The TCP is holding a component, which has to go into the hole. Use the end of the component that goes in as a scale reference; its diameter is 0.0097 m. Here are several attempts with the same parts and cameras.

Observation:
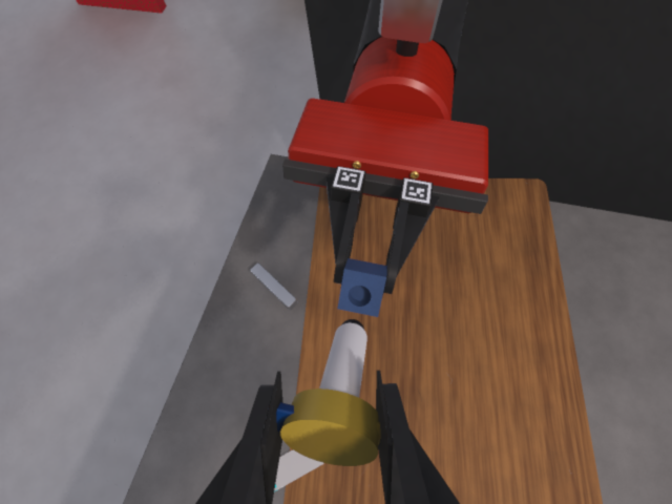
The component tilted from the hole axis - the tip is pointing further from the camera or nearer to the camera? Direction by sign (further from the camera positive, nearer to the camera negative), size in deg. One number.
0
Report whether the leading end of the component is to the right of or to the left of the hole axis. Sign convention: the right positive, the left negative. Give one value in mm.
0.0
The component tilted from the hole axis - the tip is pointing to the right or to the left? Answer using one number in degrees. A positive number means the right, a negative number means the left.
0
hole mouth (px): (359,296)
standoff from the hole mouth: 33.1 mm

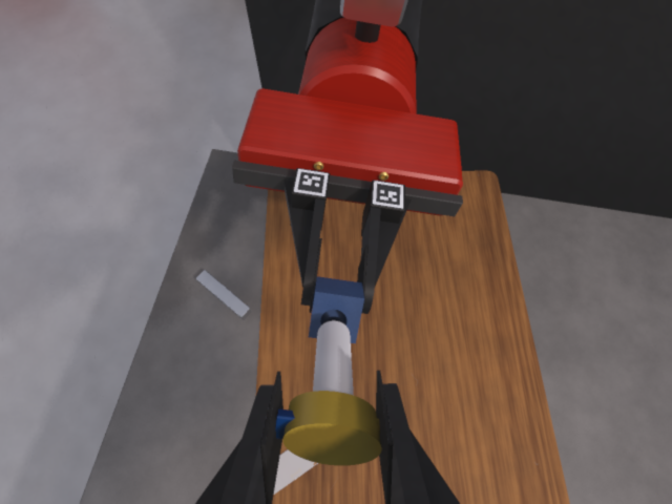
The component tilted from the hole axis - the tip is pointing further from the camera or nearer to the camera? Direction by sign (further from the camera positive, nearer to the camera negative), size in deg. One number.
0
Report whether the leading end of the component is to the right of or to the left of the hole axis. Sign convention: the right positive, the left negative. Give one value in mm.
0.0
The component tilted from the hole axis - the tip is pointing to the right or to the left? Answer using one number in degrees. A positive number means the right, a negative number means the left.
0
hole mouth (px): (333,321)
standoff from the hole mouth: 4.3 mm

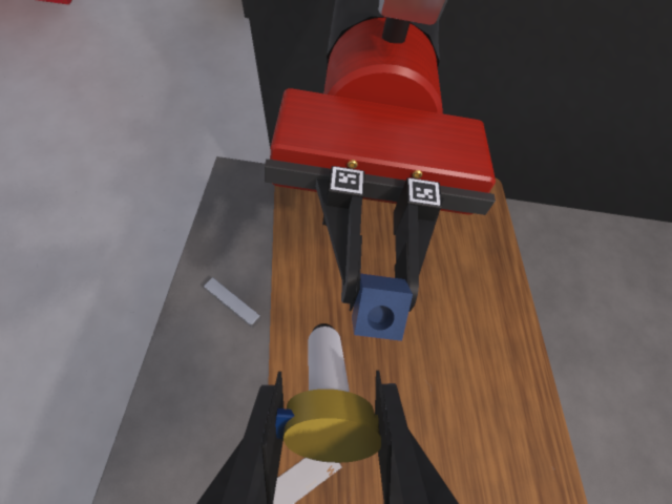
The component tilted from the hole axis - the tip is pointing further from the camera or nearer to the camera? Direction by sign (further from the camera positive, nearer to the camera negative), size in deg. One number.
2
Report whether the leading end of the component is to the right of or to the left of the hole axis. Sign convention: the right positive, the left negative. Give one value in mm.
-23.9
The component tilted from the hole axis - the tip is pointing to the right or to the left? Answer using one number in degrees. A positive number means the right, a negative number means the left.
-3
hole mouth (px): (380,318)
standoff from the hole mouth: 1.0 mm

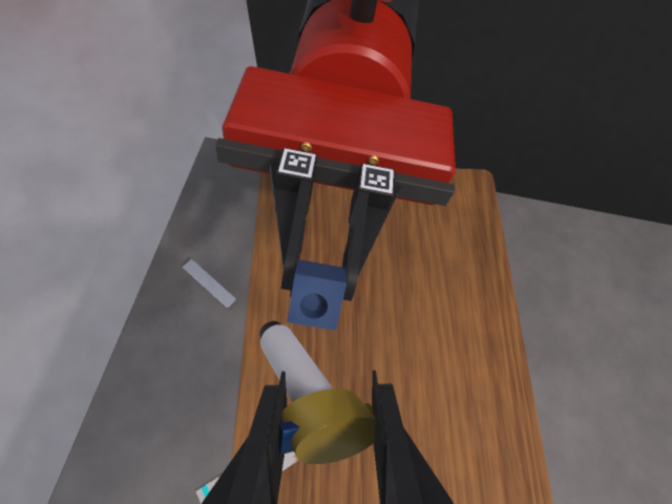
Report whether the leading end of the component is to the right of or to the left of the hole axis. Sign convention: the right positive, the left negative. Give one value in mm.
-14.4
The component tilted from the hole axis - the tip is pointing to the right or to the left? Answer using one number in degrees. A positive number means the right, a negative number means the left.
-25
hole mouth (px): (313,306)
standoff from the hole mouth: 3.4 mm
